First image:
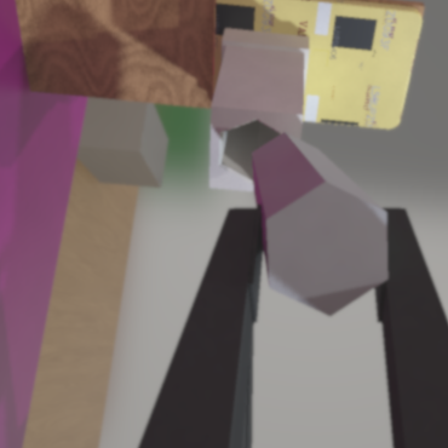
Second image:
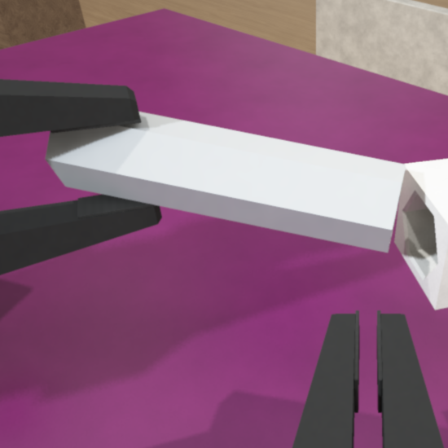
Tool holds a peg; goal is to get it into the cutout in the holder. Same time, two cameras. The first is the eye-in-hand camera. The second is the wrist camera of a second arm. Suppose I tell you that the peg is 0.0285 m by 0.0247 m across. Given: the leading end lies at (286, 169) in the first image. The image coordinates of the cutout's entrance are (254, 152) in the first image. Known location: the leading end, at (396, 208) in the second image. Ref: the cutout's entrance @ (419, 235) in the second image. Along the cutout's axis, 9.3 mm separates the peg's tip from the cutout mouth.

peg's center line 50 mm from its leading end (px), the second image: (244, 178)
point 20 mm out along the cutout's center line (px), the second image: (363, 244)
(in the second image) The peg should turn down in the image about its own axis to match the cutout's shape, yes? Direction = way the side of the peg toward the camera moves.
yes
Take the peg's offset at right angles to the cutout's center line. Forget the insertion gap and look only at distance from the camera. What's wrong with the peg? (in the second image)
Too close to the camera.
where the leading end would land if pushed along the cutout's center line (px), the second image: (423, 205)
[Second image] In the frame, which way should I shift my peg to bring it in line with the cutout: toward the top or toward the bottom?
bottom
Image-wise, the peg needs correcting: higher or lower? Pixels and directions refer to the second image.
Lower
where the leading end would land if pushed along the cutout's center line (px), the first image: (286, 155)
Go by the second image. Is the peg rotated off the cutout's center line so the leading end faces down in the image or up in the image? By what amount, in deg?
down, 20°
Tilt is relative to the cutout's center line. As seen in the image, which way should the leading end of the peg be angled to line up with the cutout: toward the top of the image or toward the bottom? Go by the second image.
top
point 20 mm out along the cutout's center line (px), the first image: (250, 184)
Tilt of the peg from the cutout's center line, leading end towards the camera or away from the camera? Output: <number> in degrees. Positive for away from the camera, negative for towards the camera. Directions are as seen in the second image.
-21
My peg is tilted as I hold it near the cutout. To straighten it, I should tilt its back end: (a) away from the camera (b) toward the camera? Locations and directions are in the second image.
b
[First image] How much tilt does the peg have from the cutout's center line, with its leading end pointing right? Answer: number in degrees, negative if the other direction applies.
-4
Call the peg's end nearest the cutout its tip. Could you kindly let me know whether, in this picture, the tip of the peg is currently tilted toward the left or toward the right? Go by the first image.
The tip is tilted toward the left.
